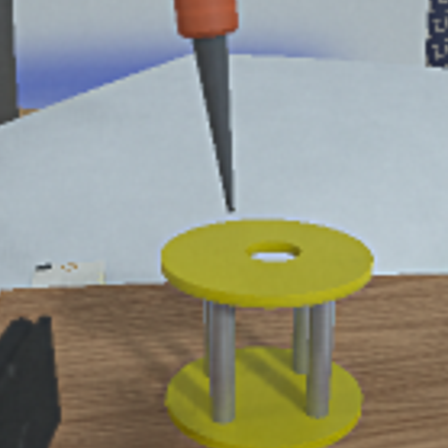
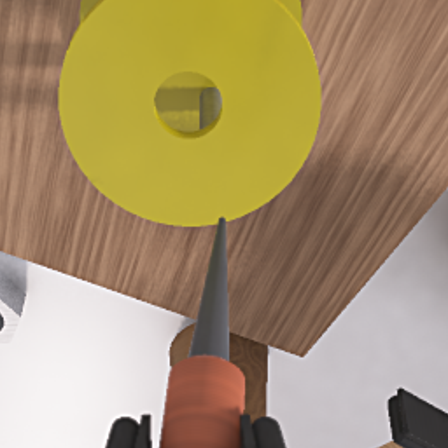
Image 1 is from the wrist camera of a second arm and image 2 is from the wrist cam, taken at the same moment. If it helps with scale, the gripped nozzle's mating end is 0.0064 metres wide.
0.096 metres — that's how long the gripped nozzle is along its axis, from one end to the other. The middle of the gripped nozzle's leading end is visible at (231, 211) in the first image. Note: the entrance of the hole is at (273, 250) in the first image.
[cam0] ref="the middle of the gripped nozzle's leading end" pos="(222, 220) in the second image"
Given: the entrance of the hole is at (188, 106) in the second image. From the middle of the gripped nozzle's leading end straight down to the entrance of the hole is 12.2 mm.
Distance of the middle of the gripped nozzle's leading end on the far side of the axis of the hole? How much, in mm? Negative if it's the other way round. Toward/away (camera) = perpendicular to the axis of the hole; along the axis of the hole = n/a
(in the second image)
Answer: 13.5
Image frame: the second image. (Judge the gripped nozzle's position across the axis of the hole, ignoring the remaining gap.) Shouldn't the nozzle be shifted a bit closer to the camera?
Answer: Yes
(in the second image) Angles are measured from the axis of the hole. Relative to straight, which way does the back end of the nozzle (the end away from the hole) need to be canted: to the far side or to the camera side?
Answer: Camera side
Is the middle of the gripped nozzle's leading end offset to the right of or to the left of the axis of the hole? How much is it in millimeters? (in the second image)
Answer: right, 5.3 mm
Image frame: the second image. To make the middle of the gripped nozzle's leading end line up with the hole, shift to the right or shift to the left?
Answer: left
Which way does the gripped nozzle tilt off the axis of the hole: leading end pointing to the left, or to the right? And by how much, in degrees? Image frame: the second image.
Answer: right, 5 degrees
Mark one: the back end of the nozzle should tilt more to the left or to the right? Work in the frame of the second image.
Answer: right
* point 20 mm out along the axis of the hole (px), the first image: (275, 155)
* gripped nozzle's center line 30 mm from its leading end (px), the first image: (211, 51)
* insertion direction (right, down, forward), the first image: [-0.01, 0.90, 0.43]
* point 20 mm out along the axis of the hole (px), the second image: (187, 173)
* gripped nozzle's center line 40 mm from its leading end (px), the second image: (203, 416)
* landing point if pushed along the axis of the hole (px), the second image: (220, 179)
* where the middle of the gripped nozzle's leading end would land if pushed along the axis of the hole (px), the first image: (231, 272)
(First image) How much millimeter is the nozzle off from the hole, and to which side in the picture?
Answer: 8.2 mm to the left
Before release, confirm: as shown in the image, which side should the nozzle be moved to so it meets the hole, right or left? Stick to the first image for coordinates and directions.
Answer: Right
